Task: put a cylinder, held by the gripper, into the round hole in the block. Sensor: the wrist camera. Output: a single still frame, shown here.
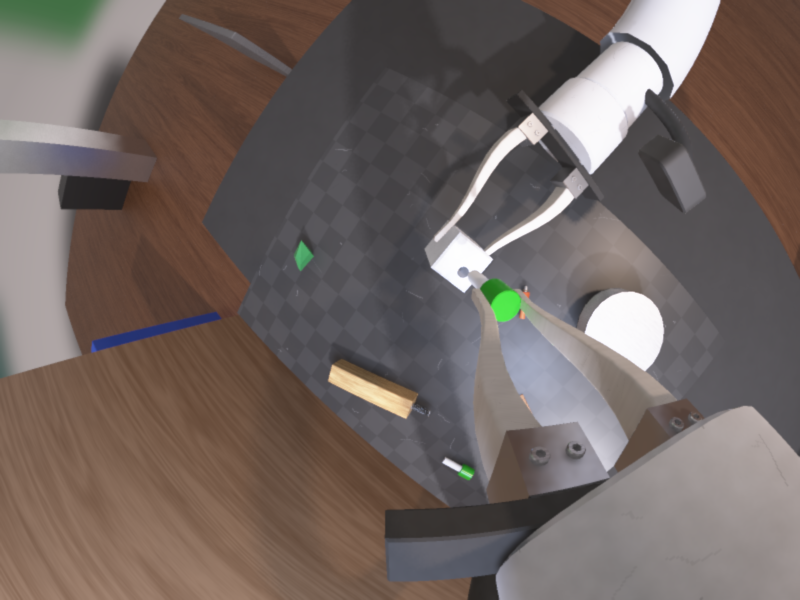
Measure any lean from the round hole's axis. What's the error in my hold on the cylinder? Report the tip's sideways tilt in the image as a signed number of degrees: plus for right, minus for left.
-9°
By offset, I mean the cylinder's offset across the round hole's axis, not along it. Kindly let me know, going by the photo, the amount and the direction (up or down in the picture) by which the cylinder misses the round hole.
Up, 7.3 mm
